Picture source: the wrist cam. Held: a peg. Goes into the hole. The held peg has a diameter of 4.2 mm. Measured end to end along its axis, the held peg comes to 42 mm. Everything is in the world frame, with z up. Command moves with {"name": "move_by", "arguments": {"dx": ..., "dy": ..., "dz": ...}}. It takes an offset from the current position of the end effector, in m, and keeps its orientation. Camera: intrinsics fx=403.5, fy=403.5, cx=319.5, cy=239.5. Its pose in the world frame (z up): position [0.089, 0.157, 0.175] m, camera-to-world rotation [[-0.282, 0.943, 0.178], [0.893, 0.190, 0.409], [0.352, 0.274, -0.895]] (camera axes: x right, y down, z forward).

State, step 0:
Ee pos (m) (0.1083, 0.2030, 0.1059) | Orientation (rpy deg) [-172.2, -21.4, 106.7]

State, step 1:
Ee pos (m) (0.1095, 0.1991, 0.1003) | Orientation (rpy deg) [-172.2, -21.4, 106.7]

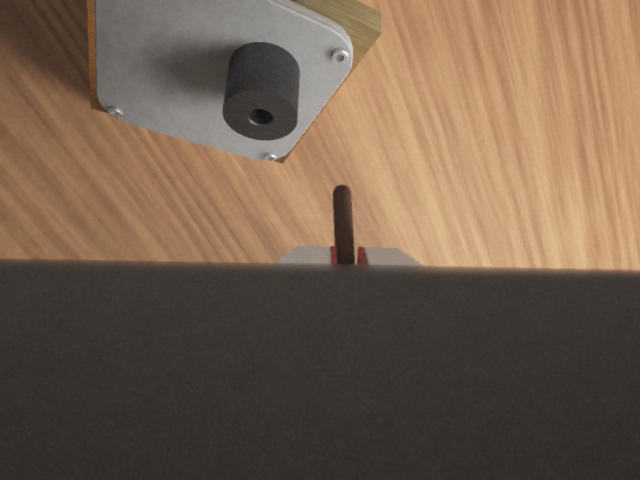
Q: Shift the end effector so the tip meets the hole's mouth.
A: {"name": "move_by", "arguments": {"dx": -0.0102, "dy": -0.0170, "dz": -0.0225}}
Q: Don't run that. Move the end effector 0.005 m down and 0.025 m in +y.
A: {"name": "move_by", "arguments": {"dx": 0.0000, "dy": 0.0250, "dz": -0.0050}}
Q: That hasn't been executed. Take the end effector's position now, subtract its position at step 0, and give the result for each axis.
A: (0.0012, -0.0039, -0.0056)
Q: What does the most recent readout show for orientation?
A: [-172.2, -21.4, 106.7]
